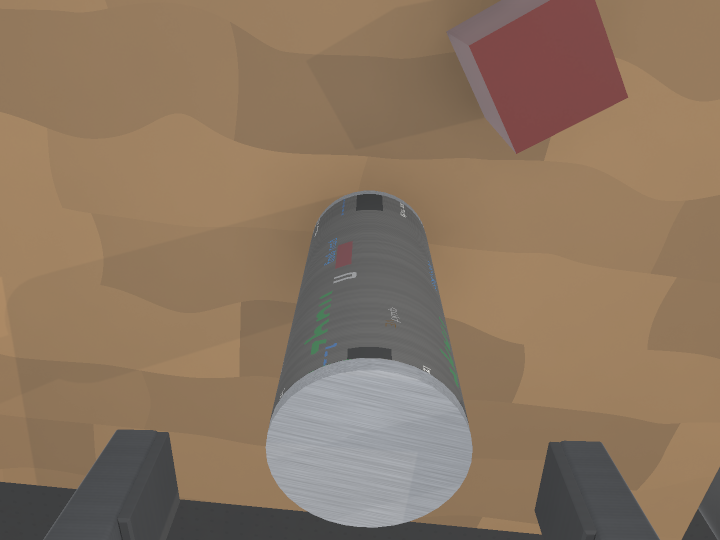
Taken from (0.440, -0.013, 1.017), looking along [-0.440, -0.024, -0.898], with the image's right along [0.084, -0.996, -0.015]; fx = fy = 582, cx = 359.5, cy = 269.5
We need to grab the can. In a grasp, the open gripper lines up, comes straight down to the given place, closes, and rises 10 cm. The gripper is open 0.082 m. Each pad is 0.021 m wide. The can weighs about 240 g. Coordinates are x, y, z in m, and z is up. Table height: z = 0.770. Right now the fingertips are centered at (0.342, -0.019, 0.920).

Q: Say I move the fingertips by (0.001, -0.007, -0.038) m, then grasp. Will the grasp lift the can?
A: Yes.
